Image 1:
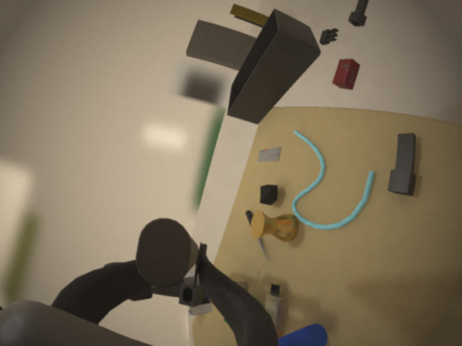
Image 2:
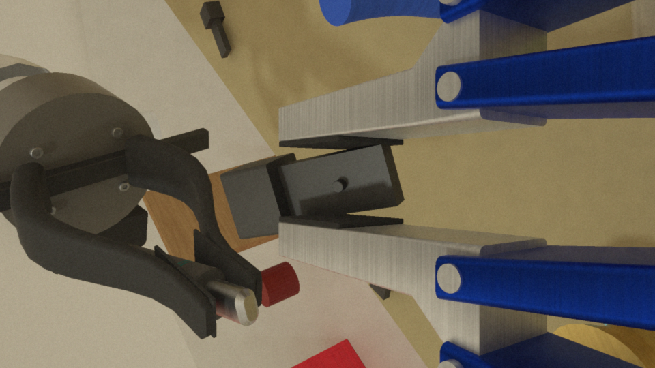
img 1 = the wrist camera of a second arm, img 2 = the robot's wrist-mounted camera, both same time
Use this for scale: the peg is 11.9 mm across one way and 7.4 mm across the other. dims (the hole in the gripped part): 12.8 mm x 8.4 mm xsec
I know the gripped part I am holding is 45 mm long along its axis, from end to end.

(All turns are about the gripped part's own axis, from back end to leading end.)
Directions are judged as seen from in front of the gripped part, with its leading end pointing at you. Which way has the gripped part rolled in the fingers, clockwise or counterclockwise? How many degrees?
clockwise, 16°
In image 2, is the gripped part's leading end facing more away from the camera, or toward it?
away
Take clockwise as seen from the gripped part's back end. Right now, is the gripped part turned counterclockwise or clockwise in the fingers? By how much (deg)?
counterclockwise, 16°
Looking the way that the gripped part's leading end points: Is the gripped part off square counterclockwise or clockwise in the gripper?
counterclockwise
